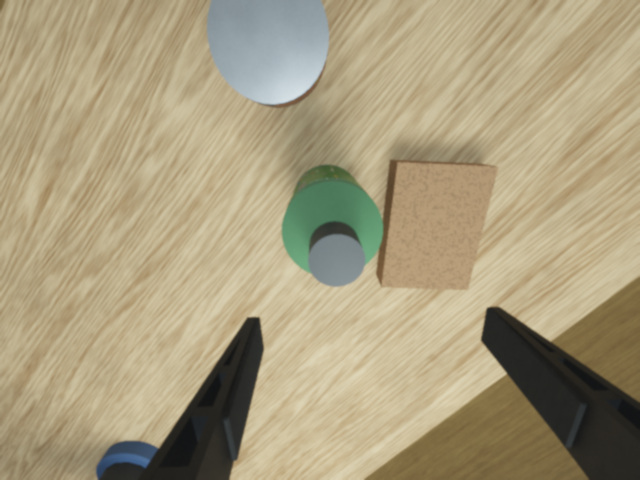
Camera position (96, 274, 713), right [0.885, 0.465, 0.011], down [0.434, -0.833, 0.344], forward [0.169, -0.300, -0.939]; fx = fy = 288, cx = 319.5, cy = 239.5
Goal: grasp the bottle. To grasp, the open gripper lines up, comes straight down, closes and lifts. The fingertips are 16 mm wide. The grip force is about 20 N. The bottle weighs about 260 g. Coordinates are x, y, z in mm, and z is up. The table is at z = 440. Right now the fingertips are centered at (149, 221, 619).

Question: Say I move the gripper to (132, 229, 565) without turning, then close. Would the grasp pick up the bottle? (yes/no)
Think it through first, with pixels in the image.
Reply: Open fingertips: (258, 246) and (415, 240)
Their height above the table: 125 mm
Way in: clear.
The fingers overlap it by 21 mm from their tips.
Width at the pads: 27 mm
Once gripped, the pads press on it head-on.
Weight: about 260 g
Center of mass: (329, 215), 1 mm horizontally from the middle of where it's gripped
The pads can hold that.
Answer: yes
